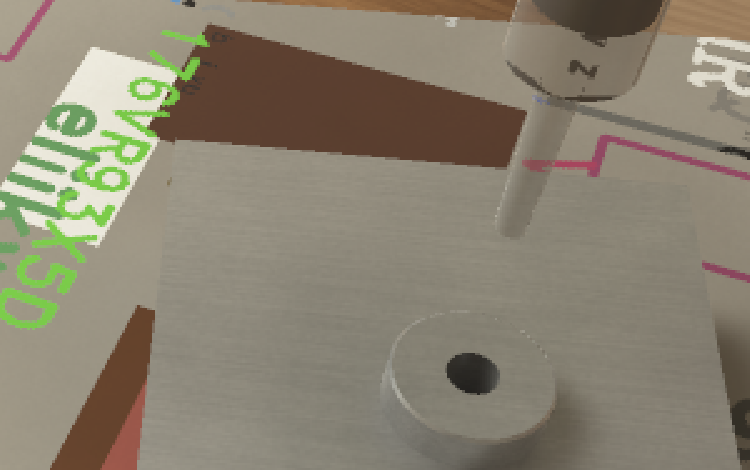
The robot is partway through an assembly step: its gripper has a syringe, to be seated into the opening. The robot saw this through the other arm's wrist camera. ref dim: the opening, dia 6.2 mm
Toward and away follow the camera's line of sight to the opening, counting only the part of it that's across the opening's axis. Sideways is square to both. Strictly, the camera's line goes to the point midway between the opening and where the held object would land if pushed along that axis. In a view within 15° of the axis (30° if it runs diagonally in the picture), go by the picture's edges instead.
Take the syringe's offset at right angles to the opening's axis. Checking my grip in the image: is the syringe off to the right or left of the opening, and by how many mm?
Left, 1.6 mm
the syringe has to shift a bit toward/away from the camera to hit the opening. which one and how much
away, 3.0 mm
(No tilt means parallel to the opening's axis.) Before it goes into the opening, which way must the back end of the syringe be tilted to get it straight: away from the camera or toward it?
The back end must be tilted 2° toward the camera.
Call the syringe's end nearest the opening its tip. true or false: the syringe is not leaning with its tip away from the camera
true
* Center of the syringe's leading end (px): [510, 227]
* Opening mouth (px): [473, 373]
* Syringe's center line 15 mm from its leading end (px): [550, 116]
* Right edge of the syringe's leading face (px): [525, 232]
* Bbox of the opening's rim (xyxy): [446, 352, 500, 394]
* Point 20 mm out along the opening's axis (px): [514, 261]
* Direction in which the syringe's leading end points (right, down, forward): [0.01, 0.66, 0.75]
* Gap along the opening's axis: 27.6 mm
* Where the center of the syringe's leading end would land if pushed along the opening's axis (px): [453, 387]
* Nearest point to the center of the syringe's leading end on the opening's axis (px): [532, 212]
